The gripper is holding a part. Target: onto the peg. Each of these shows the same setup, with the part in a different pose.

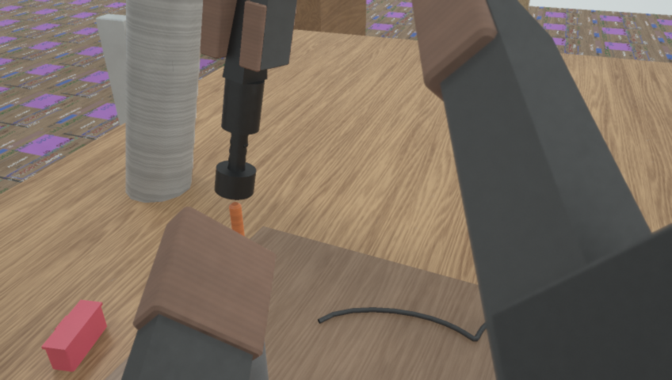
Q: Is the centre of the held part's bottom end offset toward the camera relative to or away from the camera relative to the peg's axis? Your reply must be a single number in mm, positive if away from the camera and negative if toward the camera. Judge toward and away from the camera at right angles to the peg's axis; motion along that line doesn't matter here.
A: 1.1
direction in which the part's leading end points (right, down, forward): [-0.17, 0.89, 0.43]

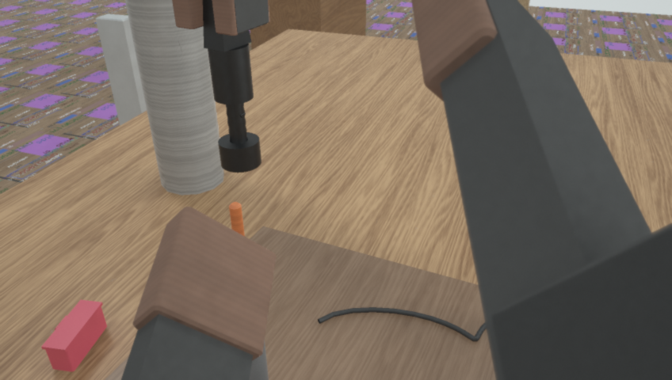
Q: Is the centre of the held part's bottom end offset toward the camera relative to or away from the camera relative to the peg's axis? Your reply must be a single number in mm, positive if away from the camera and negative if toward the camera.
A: 1.1
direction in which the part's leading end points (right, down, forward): [0.01, 0.87, 0.50]

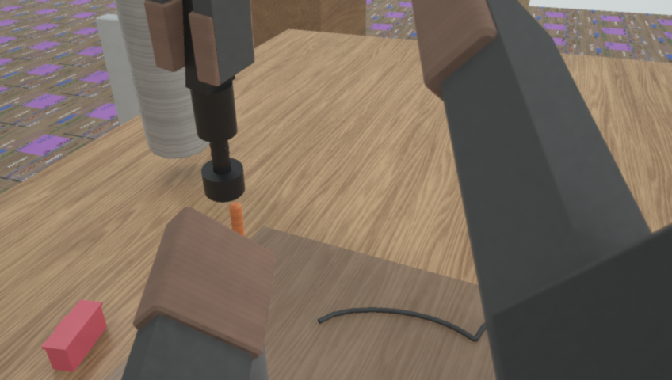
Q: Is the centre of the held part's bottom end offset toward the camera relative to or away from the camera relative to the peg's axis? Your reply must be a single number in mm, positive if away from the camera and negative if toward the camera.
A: -3.4
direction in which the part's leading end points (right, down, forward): [-0.03, 0.77, 0.63]

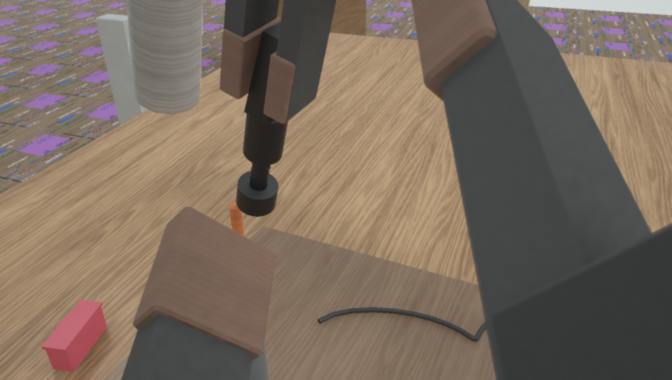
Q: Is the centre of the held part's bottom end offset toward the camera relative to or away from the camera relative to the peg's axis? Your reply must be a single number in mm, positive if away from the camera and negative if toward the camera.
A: -5.0
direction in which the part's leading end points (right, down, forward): [-0.19, 0.69, 0.70]

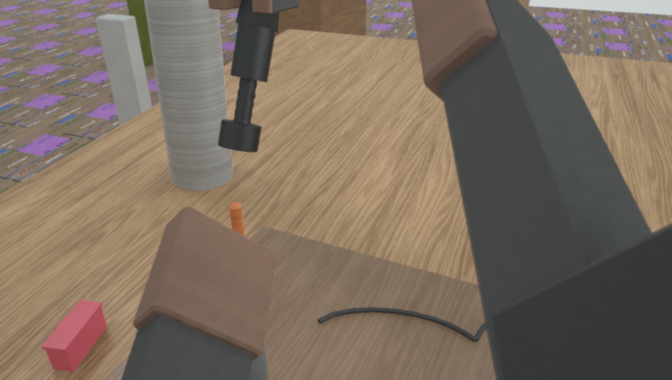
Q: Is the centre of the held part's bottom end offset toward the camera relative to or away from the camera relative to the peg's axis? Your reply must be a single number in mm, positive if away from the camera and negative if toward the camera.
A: 5.2
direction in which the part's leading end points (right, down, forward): [-0.19, 0.97, 0.16]

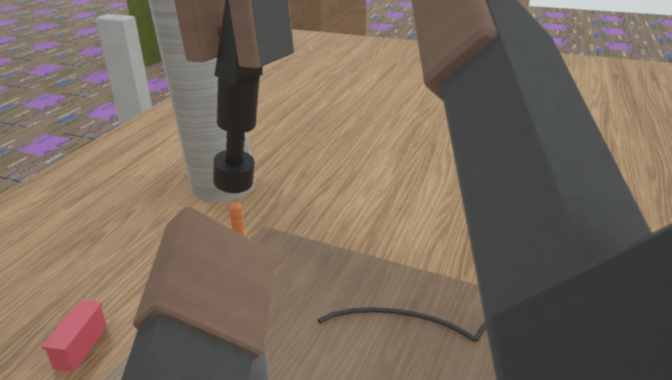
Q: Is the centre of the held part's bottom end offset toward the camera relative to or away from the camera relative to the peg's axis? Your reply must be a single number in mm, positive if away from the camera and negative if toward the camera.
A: 1.4
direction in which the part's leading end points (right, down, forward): [-0.16, 0.79, 0.60]

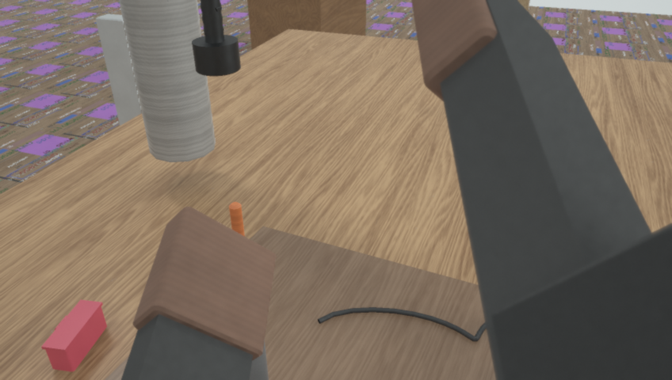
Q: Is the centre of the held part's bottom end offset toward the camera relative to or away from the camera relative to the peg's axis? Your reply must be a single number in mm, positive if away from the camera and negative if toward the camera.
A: 0.0
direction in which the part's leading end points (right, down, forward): [0.01, 0.86, 0.51]

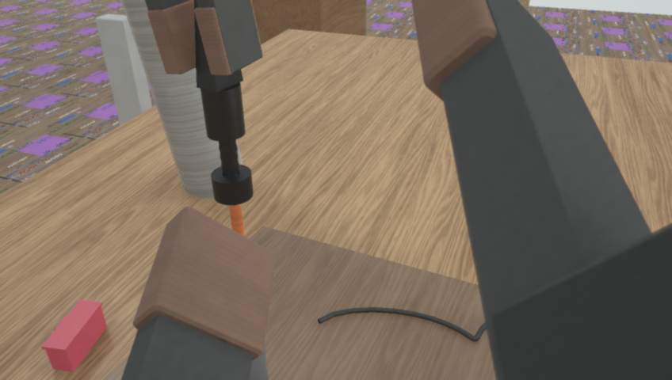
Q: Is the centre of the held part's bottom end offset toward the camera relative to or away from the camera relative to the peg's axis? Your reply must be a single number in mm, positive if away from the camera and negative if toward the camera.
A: 0.0
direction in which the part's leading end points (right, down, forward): [0.01, 0.86, 0.51]
